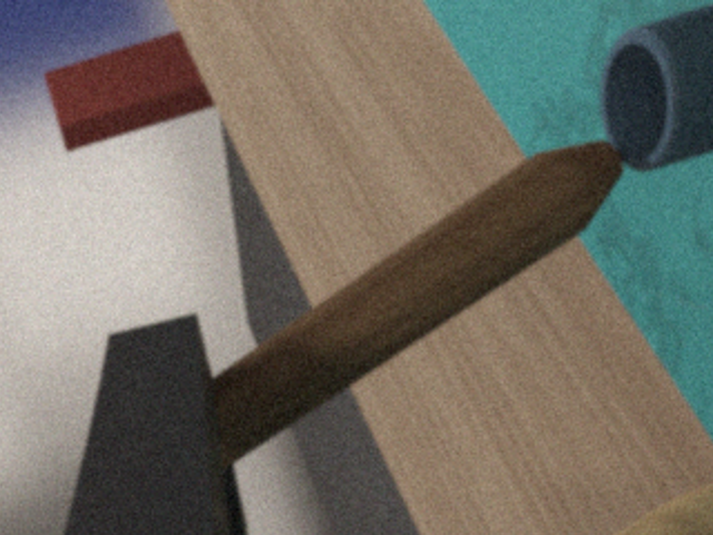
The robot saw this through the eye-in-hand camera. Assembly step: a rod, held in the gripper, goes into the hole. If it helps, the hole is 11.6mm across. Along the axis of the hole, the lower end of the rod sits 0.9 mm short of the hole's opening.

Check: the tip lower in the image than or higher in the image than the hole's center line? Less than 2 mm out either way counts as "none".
lower
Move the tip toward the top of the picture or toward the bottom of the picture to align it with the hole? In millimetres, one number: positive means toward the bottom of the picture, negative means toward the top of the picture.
-5
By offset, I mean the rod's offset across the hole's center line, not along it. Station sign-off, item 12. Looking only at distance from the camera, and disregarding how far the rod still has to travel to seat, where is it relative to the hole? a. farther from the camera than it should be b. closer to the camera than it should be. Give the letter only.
a
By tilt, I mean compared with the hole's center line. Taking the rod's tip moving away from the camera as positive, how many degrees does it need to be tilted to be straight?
6°
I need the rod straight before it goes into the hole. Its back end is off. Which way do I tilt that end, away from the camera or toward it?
Toward the camera.
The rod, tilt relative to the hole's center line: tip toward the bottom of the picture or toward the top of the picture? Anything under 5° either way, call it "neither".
up
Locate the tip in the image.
(610, 157)
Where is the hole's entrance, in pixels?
(634, 103)
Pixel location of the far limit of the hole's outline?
(605, 113)
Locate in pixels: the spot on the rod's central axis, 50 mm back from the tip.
(235, 412)
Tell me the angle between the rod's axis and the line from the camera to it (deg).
69°
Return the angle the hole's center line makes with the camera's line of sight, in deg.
60°
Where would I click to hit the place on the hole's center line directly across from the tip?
(625, 105)
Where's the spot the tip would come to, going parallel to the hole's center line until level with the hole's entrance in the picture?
(618, 155)
